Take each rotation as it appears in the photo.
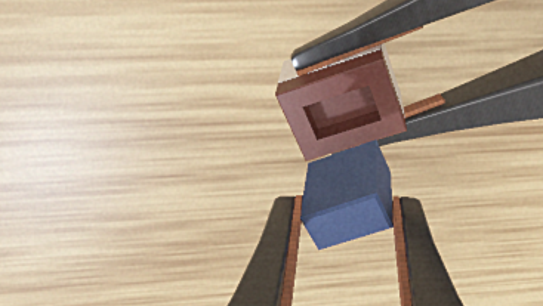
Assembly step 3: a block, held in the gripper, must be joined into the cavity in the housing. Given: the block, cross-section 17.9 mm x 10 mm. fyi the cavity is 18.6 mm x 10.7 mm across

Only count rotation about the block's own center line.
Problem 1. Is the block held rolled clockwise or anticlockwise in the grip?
anticlockwise
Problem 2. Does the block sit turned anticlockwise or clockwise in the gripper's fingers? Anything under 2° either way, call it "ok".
anticlockwise
